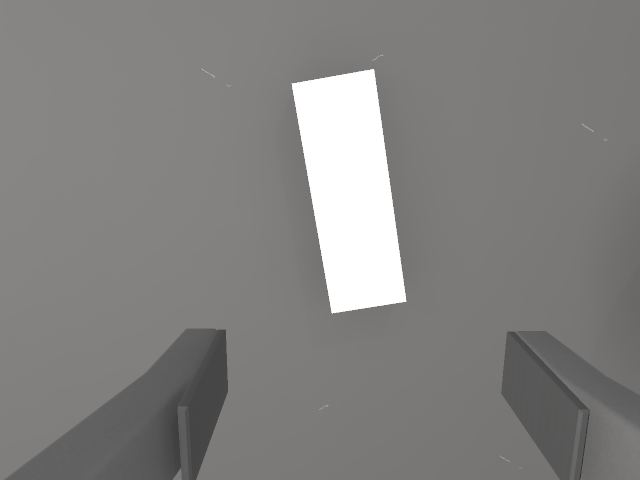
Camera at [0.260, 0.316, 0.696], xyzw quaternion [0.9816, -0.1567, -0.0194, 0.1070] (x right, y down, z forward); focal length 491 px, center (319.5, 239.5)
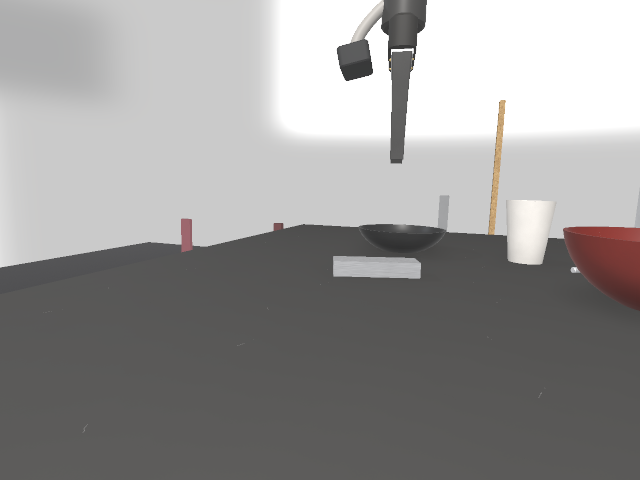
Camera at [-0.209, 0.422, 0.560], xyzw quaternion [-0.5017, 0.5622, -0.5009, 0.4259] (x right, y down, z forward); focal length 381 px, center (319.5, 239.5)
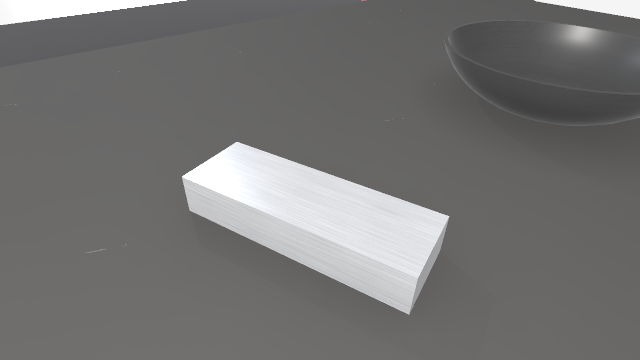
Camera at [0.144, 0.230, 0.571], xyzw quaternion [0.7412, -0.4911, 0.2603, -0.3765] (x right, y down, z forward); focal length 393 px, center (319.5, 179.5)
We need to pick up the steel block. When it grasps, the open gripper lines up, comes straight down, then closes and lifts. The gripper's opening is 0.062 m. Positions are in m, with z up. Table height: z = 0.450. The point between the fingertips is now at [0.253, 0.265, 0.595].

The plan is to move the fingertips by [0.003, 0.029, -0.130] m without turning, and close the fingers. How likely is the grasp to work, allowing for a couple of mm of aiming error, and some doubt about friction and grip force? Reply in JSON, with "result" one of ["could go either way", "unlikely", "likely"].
{"result": "could go either way"}

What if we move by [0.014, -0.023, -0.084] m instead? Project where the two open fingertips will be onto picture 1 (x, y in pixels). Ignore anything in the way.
[319, 306] and [474, 307]

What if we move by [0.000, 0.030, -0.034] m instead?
[213, 211] and [434, 212]

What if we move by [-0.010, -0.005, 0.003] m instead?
[191, 399] and [468, 401]

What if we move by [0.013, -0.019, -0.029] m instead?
[310, 359] and [526, 360]
